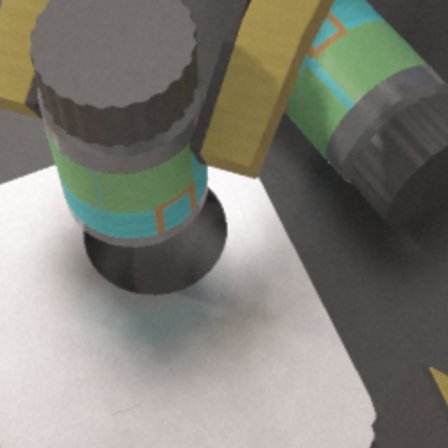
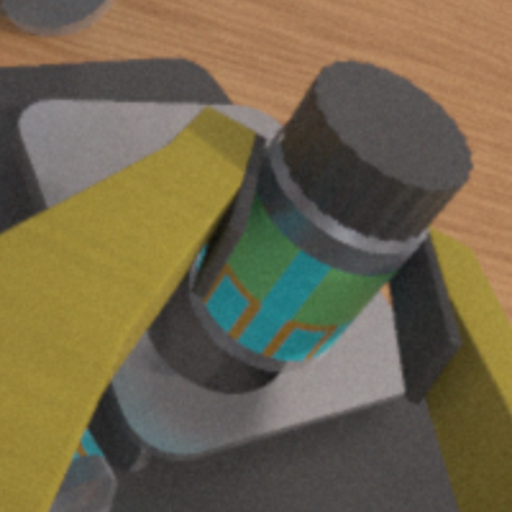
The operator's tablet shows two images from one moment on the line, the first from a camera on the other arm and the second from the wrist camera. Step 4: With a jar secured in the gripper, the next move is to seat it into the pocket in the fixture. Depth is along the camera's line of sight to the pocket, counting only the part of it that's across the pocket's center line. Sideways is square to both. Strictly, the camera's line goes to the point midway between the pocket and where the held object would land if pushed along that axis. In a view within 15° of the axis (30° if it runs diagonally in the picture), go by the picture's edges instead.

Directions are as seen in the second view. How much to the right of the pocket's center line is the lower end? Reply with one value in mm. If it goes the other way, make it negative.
4.6

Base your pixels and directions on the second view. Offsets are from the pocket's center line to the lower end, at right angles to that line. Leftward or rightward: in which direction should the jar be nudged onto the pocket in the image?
Leftward

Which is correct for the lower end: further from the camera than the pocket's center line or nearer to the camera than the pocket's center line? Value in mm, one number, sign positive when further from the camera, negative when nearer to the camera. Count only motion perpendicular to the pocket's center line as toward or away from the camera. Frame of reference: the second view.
-1.5
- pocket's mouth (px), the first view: [155, 229]
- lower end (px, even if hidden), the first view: [136, 187]
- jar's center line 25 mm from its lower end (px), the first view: [125, 121]
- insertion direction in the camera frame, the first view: [0.05, 0.48, 0.87]
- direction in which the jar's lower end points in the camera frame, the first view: [0.05, 0.48, 0.87]
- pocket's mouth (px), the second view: [219, 323]
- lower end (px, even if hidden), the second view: [259, 307]
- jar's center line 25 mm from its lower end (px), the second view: [320, 224]
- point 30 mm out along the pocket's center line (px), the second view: [285, 229]
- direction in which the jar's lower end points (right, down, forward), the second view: [-0.47, 0.67, 0.57]
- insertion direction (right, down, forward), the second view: [-0.47, 0.67, 0.57]
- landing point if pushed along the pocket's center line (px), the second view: [234, 341]
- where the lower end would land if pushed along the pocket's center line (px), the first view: [141, 214]
